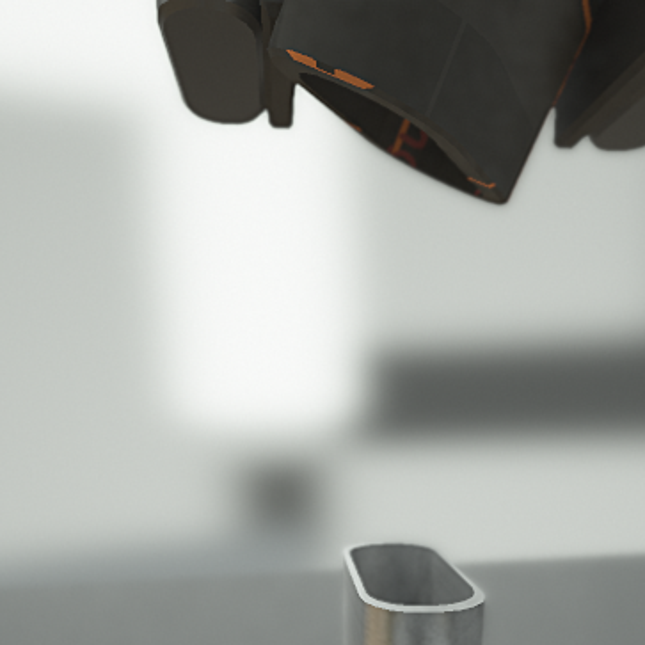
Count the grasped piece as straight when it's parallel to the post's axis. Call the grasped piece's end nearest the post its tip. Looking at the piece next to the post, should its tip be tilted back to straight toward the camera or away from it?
Its tip should be tilted back toward the camera.
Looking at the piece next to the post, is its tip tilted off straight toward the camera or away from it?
Its tip is tilted off away from the camera.
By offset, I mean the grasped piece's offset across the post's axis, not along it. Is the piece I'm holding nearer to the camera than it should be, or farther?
It's farther than it should be.
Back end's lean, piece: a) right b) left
a
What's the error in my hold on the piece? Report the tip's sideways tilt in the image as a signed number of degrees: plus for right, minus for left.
-24°
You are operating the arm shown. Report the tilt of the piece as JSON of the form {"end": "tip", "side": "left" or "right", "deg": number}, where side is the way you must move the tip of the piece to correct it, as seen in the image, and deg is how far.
{"end": "tip", "side": "right", "deg": 24}
